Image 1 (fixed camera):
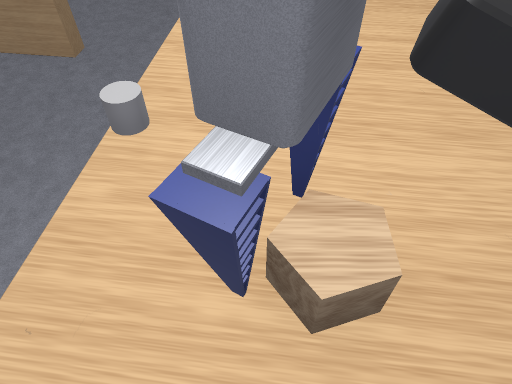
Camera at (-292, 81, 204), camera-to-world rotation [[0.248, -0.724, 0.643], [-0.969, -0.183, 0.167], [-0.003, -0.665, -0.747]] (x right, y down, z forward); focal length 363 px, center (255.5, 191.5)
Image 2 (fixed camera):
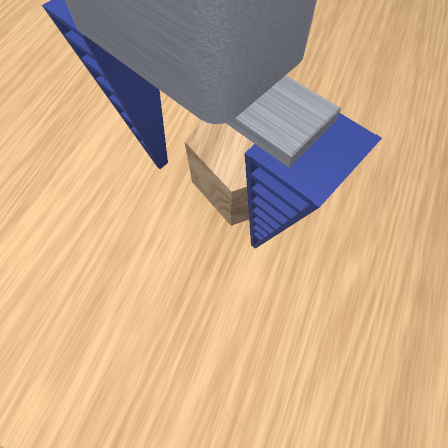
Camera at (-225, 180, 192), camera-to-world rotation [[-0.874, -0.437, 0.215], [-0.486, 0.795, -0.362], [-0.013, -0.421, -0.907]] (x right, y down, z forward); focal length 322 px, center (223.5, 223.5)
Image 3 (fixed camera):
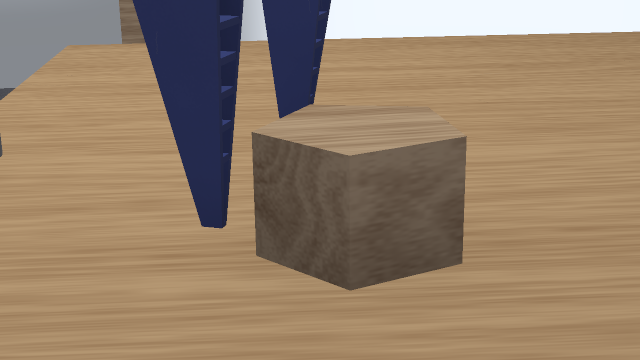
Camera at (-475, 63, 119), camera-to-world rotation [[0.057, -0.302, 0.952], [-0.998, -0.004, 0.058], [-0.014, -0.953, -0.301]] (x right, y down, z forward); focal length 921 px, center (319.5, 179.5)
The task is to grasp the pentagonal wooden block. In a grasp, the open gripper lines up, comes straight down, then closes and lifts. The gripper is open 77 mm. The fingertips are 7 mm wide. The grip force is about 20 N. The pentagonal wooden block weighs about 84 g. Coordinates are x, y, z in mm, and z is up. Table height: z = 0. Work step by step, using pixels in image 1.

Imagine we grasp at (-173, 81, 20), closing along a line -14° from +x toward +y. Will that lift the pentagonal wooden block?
Open fingertips: (277, 307) and (329, 207)
Their height above the table: 20 mm
Way in: clear.
The fingers overlap it by 23 mm from their tips.
Width at the pads: 57 mm
Once gripped, the pads press on it about 20° from head-on.
Weight: about 84 g
Center of mass: (329, 259), 14 mm horizontally from the middle of where it's gripped
The pads can hold that.
Answer: Yes.
